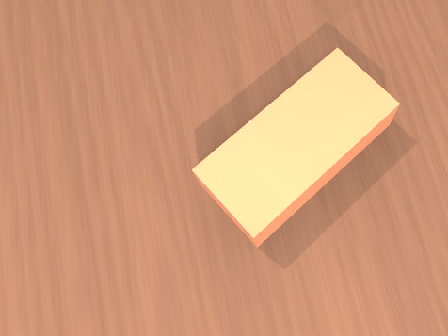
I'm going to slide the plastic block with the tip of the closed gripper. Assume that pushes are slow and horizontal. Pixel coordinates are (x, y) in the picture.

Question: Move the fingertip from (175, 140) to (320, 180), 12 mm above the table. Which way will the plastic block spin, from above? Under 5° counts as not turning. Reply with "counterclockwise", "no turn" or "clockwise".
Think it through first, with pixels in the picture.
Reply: In the picture, it goes mostly right.
The center of mass is at (298, 145).
The push's line passes below the center of mass.
Pushing right, below the center of mass, turns it counterclockwise.
Answer: counterclockwise
